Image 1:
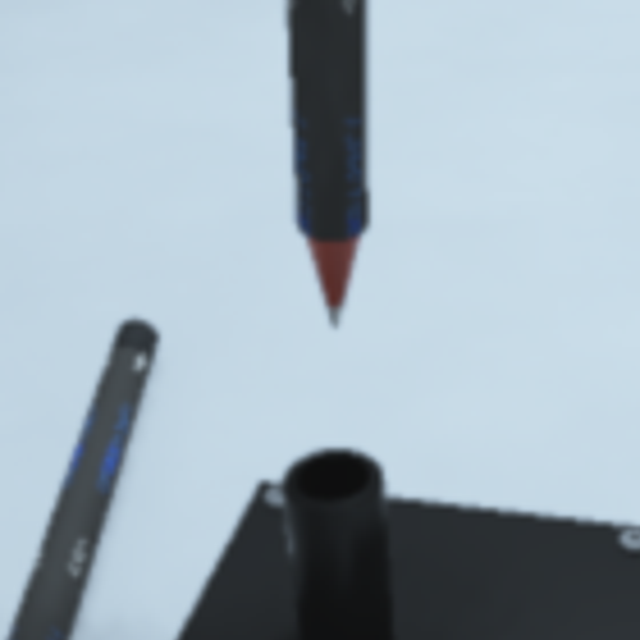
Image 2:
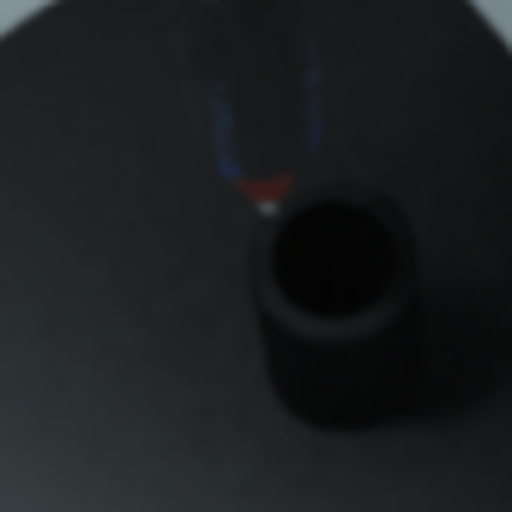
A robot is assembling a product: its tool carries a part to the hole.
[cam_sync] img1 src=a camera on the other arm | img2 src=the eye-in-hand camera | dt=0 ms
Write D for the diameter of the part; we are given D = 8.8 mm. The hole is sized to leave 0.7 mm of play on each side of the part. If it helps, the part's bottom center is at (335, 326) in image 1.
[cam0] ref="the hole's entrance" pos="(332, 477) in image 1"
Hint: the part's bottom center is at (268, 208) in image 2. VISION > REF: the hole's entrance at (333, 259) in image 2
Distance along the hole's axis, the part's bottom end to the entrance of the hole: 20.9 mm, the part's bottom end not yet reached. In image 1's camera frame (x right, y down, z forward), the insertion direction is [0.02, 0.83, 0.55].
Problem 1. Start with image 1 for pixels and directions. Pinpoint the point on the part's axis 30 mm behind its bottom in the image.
(329, 110)
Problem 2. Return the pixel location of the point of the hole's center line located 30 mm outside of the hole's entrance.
(315, 283)
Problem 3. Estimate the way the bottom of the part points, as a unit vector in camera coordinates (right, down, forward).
[-0.04, 0.80, 0.60]
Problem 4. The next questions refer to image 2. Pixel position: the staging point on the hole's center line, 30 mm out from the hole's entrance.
(321, 133)
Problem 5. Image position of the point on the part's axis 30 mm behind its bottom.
(244, 29)
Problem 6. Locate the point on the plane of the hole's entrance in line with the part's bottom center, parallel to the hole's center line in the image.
(281, 289)
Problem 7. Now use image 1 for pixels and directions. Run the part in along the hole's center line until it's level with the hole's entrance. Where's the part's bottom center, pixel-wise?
(346, 455)
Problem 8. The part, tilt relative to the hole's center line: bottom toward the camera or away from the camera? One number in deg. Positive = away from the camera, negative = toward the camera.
3
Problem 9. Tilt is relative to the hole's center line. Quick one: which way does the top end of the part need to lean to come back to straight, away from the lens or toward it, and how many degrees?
Away from the lens, 3°
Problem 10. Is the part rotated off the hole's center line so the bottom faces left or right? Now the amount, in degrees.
Left, 3°
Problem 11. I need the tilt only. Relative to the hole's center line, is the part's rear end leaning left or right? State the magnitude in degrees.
Right, 3°
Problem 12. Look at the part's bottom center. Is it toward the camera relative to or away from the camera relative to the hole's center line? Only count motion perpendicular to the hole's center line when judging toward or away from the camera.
Away
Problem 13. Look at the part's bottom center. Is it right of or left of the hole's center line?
Right
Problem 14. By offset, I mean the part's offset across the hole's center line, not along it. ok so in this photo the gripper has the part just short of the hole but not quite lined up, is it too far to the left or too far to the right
too far to the right
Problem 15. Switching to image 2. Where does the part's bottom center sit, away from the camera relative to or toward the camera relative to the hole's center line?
Toward
